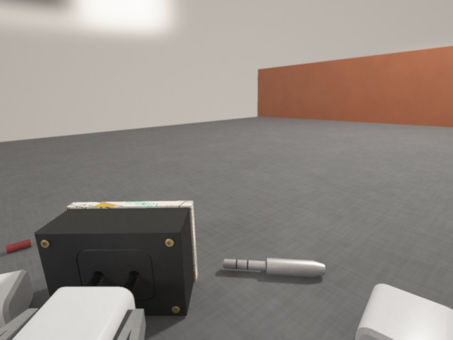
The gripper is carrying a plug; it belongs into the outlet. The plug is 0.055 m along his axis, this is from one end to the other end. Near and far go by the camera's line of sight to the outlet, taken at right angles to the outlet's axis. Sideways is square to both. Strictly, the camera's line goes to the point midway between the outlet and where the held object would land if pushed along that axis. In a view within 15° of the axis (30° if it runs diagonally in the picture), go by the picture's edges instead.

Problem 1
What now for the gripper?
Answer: It's lined up and straight, so slide it straight in.
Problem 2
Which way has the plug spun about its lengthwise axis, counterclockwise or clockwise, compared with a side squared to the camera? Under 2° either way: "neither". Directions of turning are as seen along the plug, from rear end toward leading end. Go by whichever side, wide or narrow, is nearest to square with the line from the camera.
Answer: counterclockwise
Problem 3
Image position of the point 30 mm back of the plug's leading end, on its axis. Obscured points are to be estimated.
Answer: (82, 327)
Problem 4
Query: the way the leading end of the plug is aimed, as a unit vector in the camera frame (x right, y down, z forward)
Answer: [0.03, -0.27, 0.96]
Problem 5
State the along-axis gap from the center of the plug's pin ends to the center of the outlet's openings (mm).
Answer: 1.9 mm
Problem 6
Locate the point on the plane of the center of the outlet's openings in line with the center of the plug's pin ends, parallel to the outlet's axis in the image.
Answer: (116, 275)
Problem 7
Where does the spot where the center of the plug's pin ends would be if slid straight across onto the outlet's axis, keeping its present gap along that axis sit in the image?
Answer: (114, 278)
